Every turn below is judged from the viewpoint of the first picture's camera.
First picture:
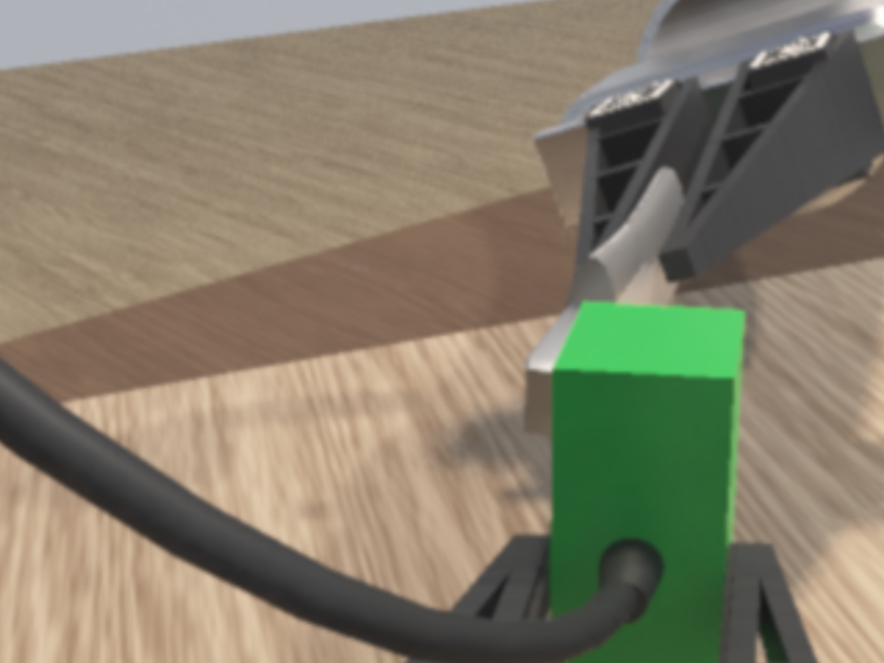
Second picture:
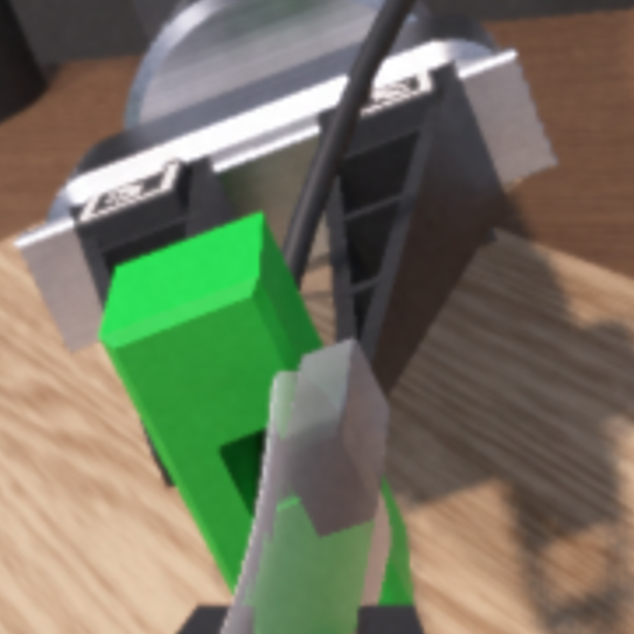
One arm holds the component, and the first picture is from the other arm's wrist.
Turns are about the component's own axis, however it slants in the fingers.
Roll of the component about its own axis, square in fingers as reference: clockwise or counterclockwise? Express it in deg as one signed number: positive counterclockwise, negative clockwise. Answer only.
-23
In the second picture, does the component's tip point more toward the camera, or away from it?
Away
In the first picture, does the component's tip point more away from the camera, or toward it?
Toward
